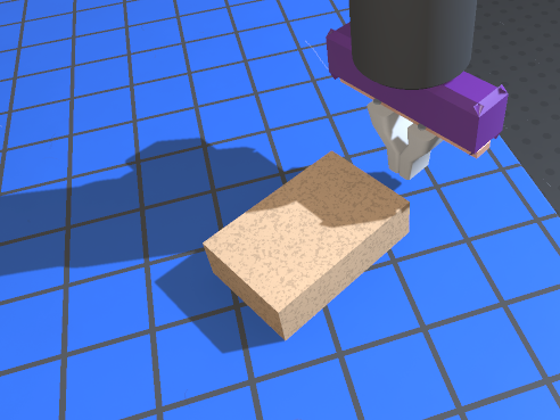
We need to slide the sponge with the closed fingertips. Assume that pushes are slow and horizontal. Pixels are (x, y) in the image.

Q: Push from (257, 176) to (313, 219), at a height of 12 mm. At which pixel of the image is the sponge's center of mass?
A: (310, 237)

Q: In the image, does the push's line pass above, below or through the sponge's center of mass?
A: Above it

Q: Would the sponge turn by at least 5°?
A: Yes
